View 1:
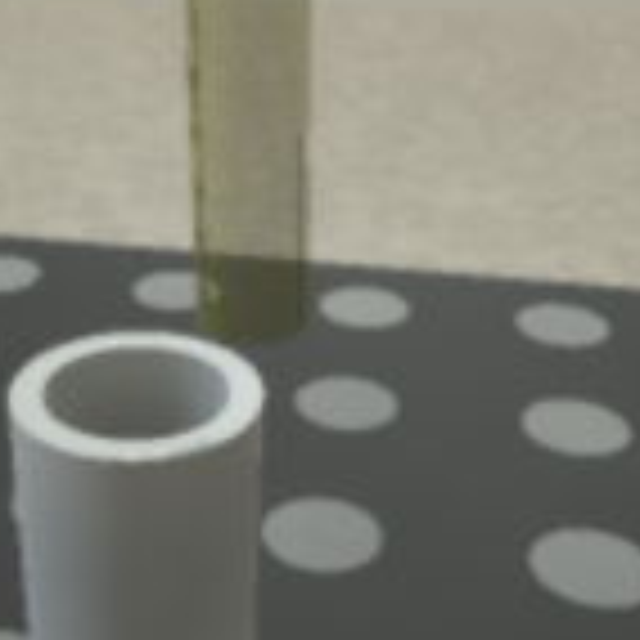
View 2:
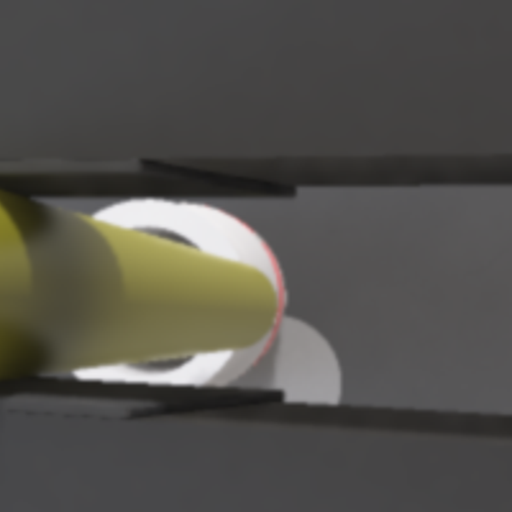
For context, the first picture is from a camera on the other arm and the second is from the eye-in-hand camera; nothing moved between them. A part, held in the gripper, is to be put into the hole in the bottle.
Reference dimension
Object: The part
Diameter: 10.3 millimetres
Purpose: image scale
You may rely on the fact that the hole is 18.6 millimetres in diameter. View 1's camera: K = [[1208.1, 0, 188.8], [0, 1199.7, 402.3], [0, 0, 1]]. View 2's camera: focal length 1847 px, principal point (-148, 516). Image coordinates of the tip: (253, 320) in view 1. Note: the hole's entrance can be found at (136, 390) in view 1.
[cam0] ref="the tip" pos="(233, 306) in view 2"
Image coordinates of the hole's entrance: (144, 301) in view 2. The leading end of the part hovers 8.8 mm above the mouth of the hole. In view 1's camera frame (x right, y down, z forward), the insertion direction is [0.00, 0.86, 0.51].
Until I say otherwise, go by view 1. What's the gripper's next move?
Tilt the part's back end 3 deg right, pivoting on its tip. Shift the part 11.2 mm left. Then push it straight in.
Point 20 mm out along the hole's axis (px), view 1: (131, 199)
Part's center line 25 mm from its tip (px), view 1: (248, 50)
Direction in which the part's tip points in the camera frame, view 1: [0.04, 0.87, 0.50]
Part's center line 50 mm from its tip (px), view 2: (174, 301)
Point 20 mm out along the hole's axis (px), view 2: (125, 302)
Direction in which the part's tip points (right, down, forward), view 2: [0.30, -0.10, 0.95]
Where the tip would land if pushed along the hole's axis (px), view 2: (237, 305)
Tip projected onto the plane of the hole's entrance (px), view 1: (250, 400)
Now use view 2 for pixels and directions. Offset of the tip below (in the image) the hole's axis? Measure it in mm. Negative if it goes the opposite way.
0.5
